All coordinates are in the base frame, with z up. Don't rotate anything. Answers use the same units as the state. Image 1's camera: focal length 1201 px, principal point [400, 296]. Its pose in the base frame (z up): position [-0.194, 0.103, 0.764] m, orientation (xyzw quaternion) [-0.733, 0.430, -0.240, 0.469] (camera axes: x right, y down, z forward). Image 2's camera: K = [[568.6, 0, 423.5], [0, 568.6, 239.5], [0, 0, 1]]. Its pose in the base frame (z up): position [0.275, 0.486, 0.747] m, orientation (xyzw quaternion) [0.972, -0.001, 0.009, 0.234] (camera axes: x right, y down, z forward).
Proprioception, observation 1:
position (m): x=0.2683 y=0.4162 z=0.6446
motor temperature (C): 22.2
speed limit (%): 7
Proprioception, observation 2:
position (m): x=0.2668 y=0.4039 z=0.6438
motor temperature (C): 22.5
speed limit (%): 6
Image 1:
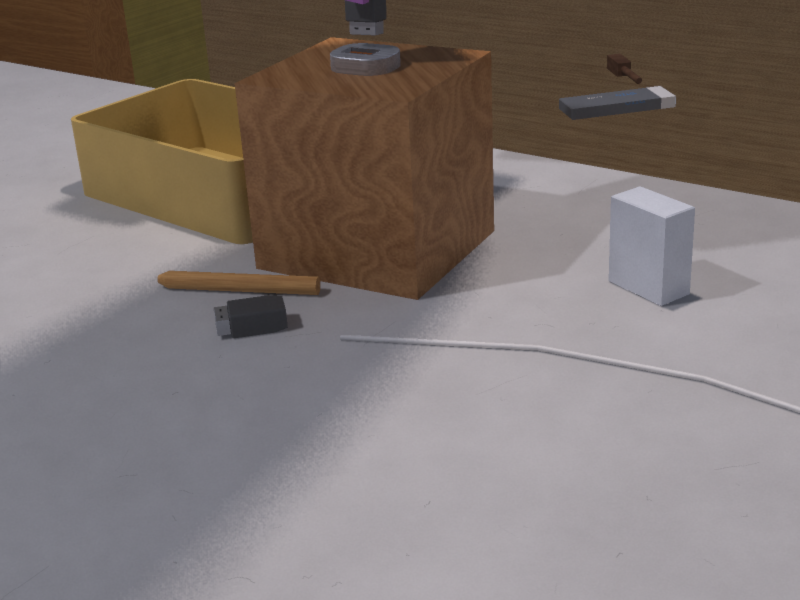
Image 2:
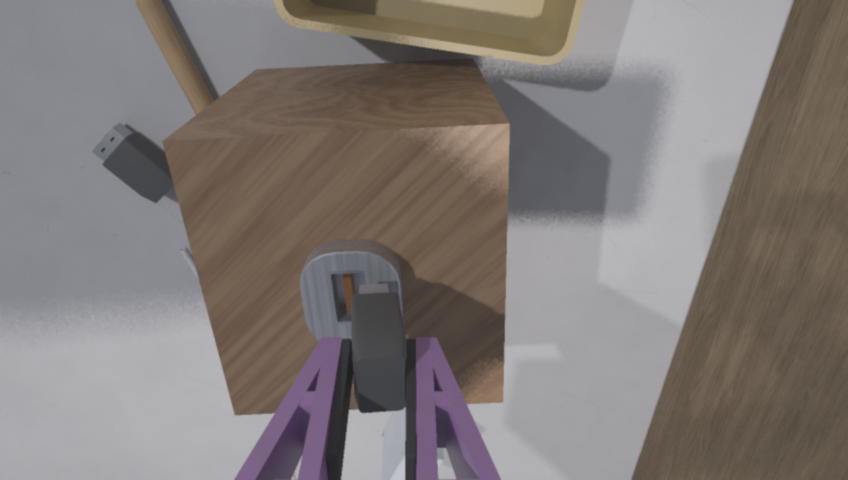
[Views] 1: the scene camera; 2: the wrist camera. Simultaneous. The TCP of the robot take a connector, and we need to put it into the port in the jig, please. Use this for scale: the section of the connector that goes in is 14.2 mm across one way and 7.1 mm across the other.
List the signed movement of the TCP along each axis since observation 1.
x=-0.0015 y=-0.0123 z=-0.0008

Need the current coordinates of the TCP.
x=0.2668 y=0.4039 z=0.6438
